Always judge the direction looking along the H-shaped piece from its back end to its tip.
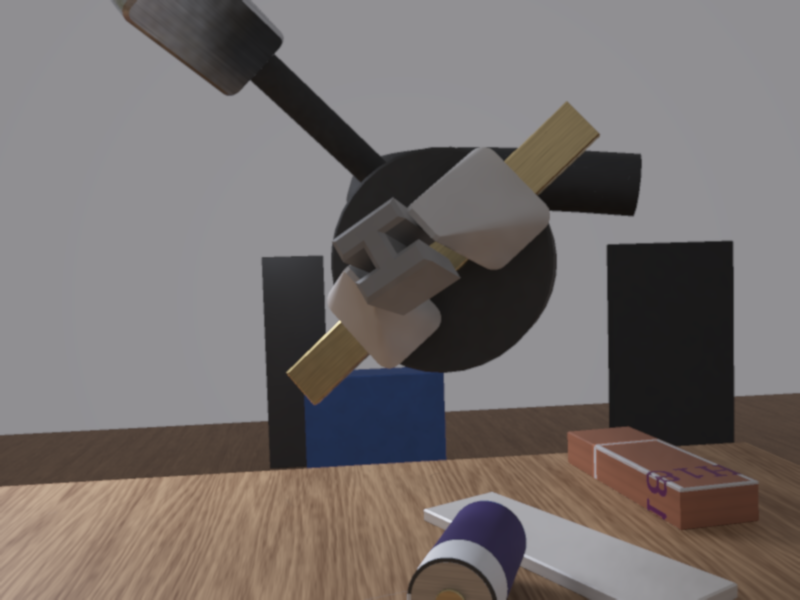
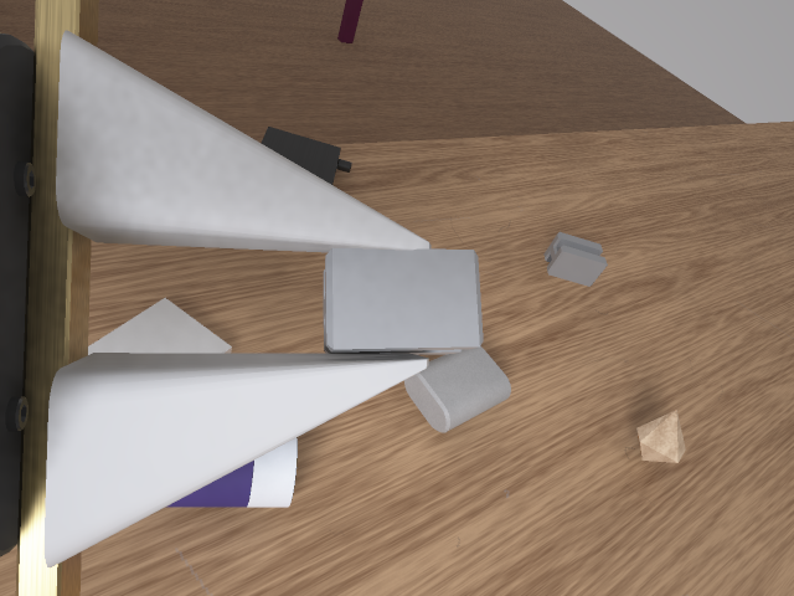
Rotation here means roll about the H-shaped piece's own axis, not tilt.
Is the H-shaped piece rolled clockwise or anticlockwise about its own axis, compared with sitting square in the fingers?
Anticlockwise
